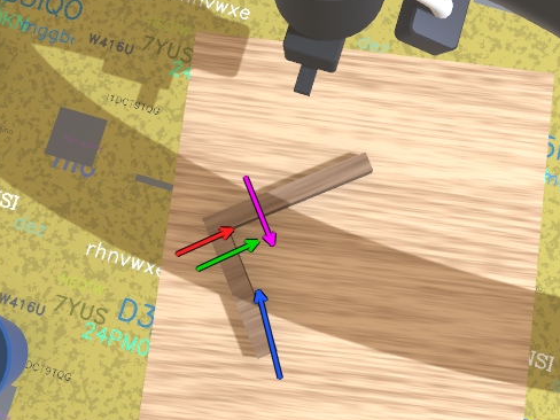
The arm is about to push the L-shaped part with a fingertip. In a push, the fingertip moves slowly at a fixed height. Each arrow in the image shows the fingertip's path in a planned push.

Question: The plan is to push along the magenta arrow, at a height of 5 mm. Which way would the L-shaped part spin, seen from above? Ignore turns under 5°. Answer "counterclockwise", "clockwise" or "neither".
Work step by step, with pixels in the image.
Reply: The push goes from (245, 177) to (272, 243).
In the image, it goes mostly down.
The center of mass is at (269, 236).
The push's line passes through the center of mass.
Pushing down, through the center of mass, slides it with almost no turn.
Answer: neither
